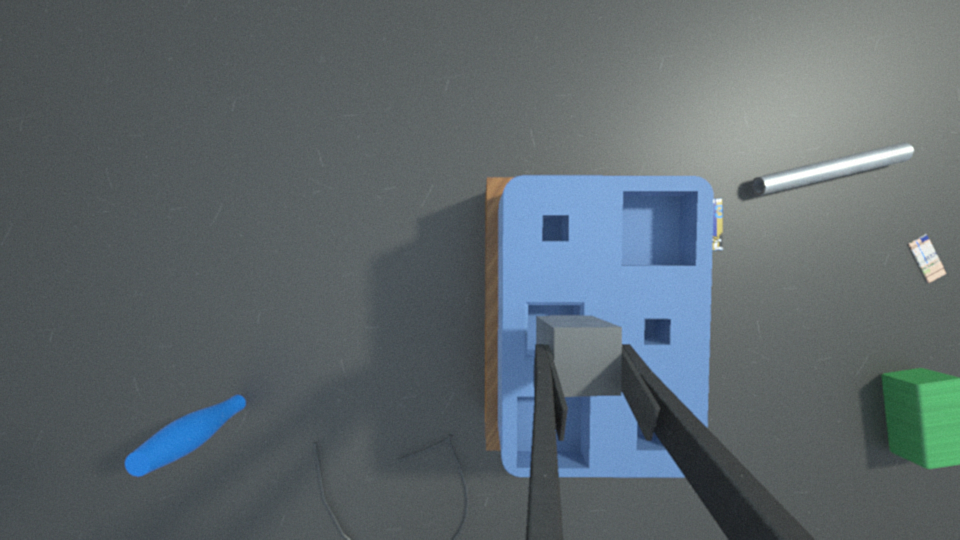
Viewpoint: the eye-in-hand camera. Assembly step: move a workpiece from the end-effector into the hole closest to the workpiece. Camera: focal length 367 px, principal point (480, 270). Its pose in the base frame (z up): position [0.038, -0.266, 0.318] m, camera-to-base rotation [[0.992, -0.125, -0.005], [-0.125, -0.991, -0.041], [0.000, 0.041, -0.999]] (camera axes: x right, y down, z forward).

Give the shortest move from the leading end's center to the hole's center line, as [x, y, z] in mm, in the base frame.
[0.1, 1.2, 0.0]
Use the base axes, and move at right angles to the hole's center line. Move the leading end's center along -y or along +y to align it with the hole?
+y
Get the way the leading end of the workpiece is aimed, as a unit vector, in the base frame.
[-0.05, -0.02, -1.00]
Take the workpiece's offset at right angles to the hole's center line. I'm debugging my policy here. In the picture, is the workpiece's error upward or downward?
Downward
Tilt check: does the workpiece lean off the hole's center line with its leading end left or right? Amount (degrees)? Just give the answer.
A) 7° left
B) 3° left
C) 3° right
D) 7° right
B
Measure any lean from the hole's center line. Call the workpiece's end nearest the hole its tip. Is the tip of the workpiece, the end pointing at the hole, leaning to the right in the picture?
No
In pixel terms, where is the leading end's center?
(563, 343)
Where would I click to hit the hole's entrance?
(554, 331)
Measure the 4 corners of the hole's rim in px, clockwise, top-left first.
(528, 305), (581, 305), (580, 357), (527, 357)
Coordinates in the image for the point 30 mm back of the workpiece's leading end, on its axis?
(582, 358)
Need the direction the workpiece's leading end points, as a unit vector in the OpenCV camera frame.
[-0.05, -0.01, 1.00]
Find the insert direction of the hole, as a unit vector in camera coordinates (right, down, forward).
[0.00, -0.04, 1.00]
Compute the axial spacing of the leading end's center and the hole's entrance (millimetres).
23.9 mm
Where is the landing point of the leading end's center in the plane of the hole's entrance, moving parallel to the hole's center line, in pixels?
(554, 333)
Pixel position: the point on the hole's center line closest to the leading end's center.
(563, 341)
